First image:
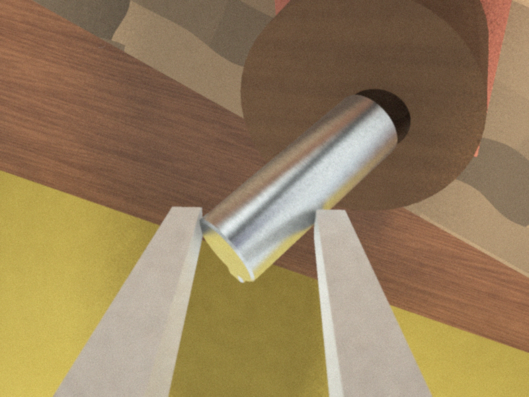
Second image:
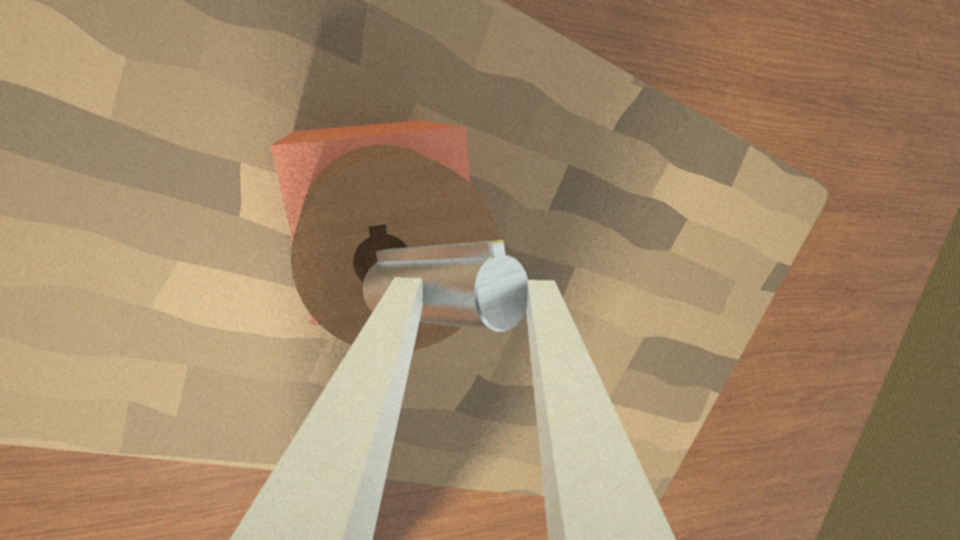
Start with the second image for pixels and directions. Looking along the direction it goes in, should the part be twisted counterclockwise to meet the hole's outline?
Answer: Yes.
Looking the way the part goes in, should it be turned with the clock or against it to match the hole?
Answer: Against it
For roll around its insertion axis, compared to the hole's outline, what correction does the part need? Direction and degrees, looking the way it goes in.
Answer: Counterclockwise 3°
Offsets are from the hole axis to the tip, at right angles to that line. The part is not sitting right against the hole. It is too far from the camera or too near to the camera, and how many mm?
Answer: Too far from the camera, by 5 mm.
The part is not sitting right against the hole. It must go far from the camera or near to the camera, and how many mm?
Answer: Near to the camera, by 5 mm.
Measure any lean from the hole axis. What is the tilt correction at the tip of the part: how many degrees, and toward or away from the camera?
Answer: 10° toward the camera
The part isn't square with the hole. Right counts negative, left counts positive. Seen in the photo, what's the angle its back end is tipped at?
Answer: -30°
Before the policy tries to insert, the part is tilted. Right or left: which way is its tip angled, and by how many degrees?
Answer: Left, 30 degrees
